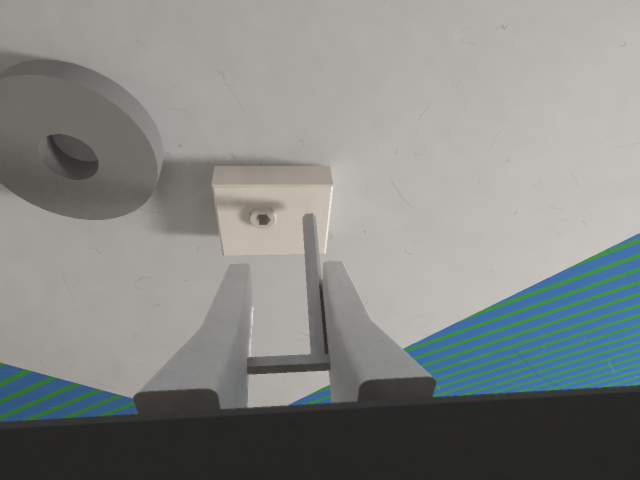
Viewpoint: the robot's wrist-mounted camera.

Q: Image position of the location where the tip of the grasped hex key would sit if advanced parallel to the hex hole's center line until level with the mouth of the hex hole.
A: (308, 211)
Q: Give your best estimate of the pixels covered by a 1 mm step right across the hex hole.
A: 3.3
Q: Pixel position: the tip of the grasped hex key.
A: (309, 216)
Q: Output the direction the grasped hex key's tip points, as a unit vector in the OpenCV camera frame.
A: [-0.07, -0.75, 0.66]
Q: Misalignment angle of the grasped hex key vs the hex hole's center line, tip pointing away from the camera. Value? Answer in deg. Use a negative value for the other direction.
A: -3
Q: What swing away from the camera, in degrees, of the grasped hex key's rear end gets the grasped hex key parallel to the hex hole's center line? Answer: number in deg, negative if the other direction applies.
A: -3
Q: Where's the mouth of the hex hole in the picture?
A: (262, 219)
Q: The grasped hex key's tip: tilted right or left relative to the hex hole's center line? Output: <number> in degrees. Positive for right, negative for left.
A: 1
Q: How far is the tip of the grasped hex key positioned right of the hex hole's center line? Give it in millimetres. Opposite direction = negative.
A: 13.9
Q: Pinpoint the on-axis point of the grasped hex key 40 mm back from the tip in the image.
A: (318, 339)
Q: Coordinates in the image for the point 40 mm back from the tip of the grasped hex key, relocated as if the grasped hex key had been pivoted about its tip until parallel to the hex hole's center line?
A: (321, 334)
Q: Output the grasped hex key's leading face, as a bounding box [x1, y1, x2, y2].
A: [302, 212, 315, 221]
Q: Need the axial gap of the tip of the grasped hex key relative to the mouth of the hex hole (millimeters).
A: 2.4 mm
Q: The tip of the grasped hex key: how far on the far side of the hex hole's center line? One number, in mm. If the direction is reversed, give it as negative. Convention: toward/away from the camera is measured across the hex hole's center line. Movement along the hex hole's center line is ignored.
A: -2.6
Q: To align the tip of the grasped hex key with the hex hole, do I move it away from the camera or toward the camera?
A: Away
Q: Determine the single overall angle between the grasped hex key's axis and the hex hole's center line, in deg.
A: 3°
